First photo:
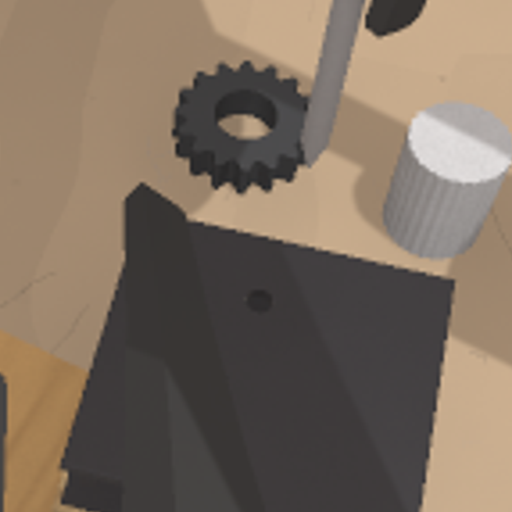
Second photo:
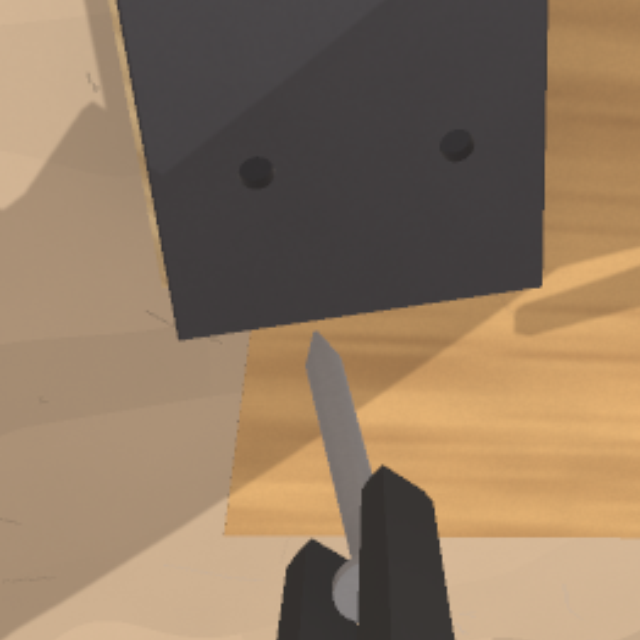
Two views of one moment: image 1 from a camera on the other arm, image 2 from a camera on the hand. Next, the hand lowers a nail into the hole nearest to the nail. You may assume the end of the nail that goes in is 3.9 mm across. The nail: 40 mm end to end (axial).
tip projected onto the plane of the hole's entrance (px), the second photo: [269, 151]
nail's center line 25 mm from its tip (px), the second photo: [353, 483]
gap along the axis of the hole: 39.9 mm
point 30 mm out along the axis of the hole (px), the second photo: [287, 305]
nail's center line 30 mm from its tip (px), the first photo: [345, 12]
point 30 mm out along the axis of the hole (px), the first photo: [282, 193]

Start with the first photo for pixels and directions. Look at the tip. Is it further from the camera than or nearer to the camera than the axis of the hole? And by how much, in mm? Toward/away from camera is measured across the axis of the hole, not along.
nearer, 2.0 mm

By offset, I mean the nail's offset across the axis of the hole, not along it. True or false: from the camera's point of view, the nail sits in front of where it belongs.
True
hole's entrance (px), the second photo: [256, 173]
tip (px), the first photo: [308, 166]
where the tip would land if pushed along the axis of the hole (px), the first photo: [273, 314]
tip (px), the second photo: [315, 332]
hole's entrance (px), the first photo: [259, 300]

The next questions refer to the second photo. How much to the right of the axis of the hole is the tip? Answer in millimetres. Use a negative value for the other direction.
2.3

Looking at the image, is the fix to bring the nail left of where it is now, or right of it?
The fix is to bring it left.
